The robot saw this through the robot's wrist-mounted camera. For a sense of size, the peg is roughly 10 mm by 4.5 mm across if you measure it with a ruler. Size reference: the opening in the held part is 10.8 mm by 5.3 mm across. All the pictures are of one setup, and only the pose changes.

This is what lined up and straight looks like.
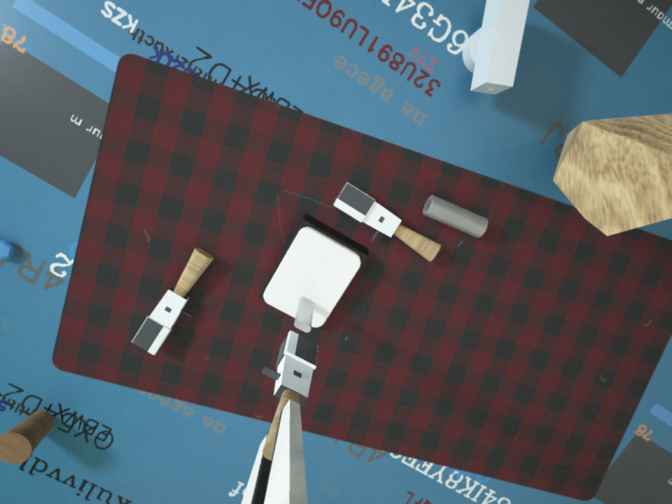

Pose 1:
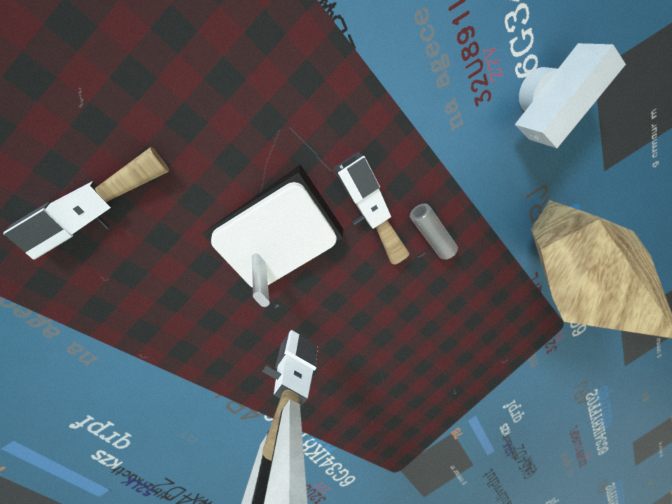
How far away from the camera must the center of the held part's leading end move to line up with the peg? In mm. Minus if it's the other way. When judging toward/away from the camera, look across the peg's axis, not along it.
-28

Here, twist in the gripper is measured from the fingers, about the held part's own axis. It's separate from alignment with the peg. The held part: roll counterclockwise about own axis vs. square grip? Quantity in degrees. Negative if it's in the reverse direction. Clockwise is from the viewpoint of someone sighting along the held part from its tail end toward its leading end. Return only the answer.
-3
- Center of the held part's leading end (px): (299, 345)
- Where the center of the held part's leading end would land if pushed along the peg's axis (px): (298, 338)
